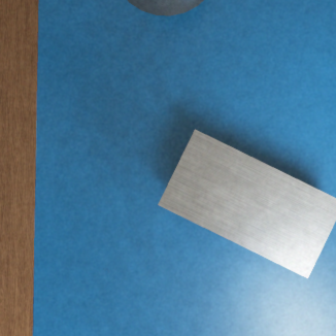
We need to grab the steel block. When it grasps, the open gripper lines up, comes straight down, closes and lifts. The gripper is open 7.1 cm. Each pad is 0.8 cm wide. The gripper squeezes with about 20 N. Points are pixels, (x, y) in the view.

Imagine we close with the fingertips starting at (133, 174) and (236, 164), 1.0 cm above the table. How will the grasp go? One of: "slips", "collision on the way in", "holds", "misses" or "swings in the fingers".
collision on the way in
